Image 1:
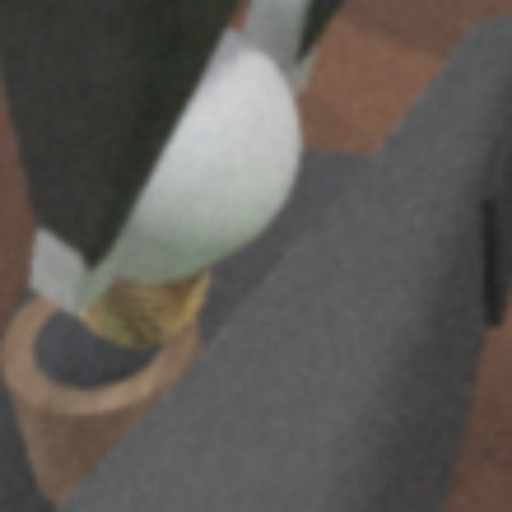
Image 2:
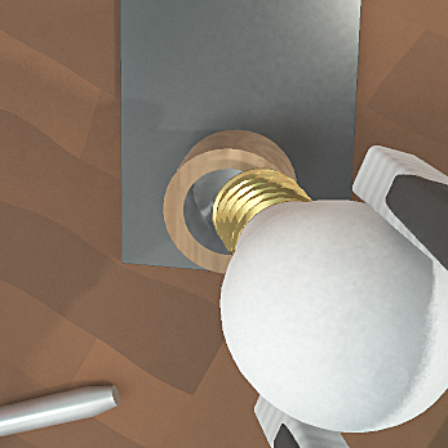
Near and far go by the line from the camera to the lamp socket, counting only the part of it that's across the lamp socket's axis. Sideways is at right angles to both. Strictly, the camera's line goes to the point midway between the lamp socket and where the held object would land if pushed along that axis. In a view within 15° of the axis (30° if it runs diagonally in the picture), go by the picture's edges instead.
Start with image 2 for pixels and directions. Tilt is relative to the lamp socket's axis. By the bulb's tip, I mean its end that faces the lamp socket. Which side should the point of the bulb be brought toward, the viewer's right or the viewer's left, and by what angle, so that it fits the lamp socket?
The viewer's right, 20°
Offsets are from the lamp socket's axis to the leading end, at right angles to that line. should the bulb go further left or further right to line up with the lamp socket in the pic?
further left
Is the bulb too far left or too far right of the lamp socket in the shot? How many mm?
Right, 4.8 mm
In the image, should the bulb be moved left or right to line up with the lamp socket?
Left
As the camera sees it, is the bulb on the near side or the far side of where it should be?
the near side
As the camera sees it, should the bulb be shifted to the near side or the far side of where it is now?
the far side
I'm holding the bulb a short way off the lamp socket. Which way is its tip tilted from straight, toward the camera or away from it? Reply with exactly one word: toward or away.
toward
